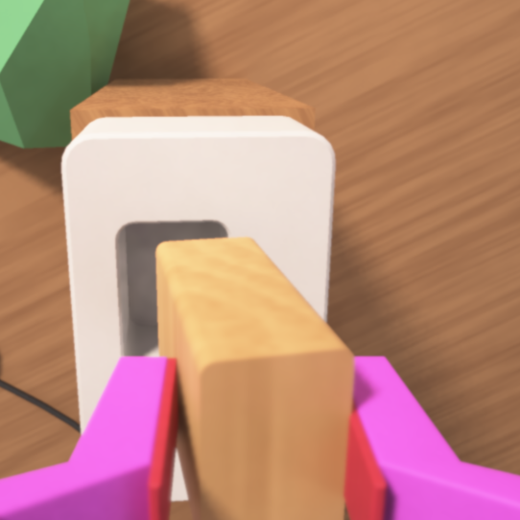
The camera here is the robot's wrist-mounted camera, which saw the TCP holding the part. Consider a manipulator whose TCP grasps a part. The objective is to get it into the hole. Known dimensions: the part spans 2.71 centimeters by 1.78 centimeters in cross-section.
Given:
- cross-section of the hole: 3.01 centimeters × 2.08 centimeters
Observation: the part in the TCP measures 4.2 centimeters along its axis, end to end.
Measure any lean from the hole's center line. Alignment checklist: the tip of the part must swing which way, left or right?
right
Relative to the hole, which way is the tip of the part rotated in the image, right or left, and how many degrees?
Left, 7.2 degrees
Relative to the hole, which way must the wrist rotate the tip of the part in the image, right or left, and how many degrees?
Right, 7.2 degrees
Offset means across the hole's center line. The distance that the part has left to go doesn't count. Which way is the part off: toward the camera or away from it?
Toward the camera, 0.6 mm.
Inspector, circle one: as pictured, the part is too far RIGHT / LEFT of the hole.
Right
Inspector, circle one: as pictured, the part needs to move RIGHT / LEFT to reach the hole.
Left
